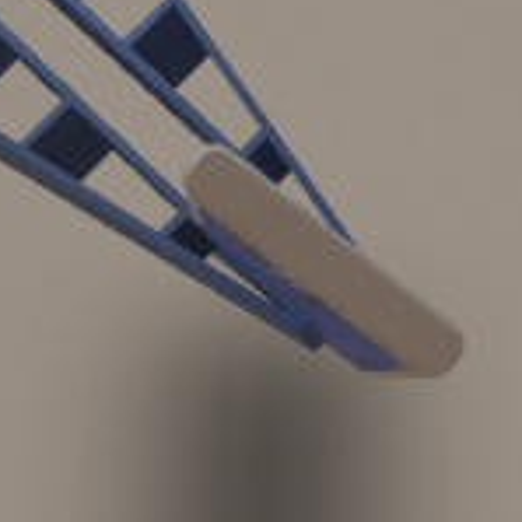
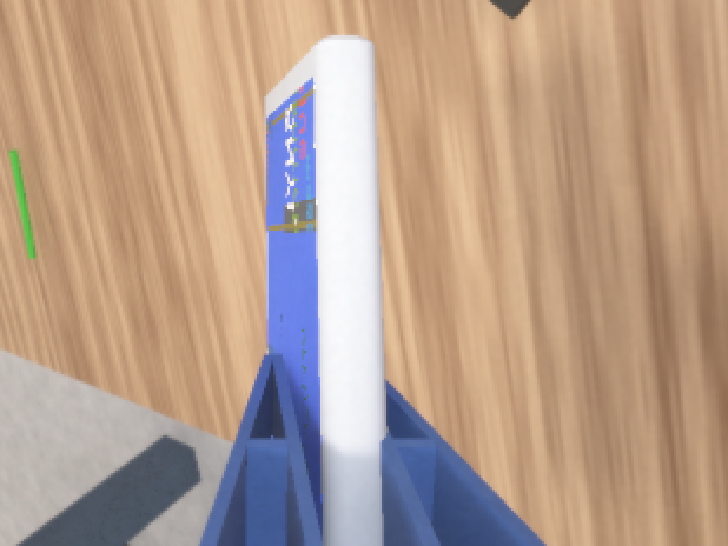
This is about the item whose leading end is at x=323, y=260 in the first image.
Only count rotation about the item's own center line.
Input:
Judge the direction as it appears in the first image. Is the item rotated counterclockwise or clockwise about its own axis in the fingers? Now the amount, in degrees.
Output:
counterclockwise, 7°
